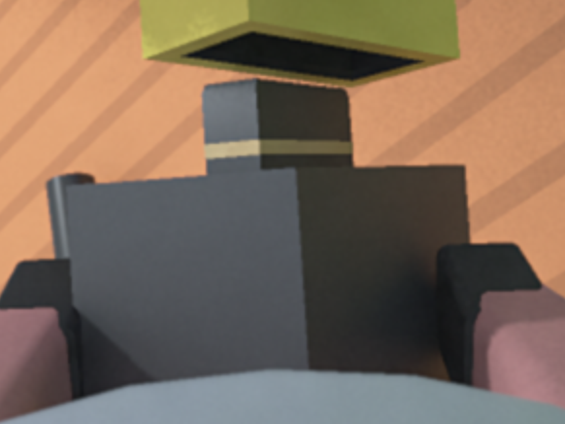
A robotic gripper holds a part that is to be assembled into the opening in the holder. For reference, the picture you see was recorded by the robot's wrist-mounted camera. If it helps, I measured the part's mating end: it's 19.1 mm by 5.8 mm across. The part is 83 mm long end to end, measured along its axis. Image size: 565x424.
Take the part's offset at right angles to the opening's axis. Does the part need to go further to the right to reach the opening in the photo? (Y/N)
Y
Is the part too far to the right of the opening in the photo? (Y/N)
N
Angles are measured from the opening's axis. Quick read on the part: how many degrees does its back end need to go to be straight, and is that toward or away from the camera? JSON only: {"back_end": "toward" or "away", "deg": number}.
{"back_end": "toward", "deg": 6}
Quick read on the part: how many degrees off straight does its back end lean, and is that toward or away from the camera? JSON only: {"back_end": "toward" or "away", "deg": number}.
{"back_end": "away", "deg": 6}
